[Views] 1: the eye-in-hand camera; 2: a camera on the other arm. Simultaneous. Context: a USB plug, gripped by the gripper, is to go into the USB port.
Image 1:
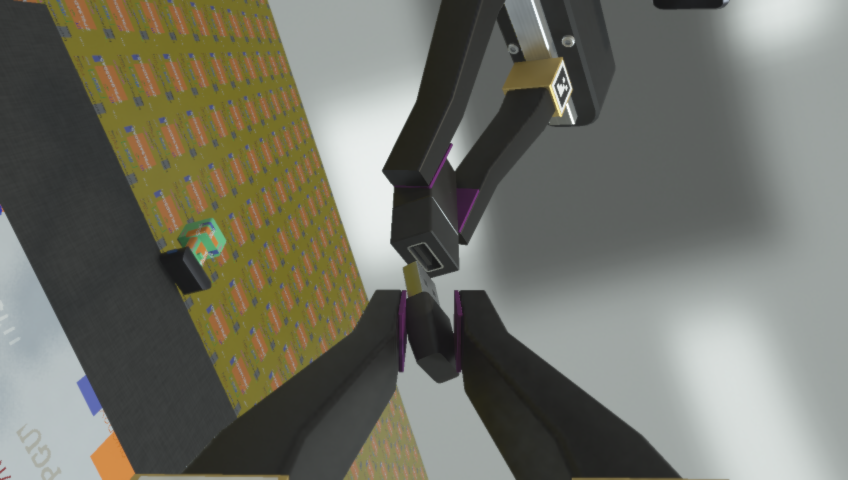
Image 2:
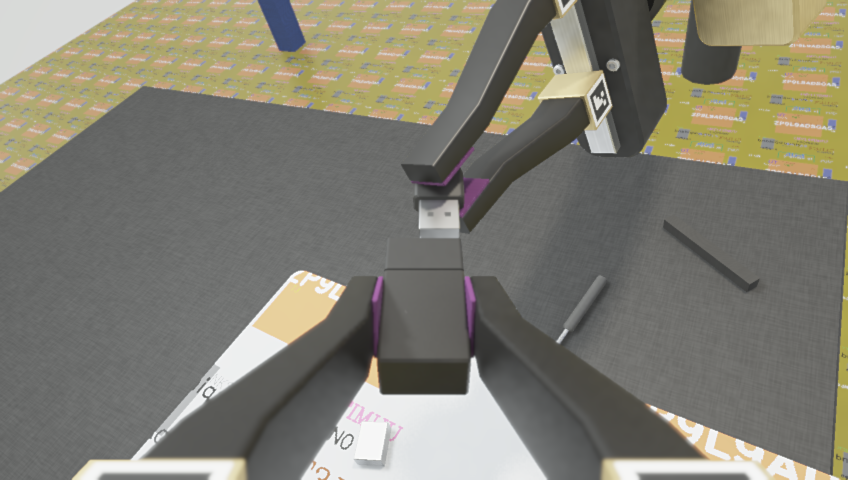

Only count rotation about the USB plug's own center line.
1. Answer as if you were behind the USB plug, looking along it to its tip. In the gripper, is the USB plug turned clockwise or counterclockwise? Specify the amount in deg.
Counterclockwise, 25 degrees
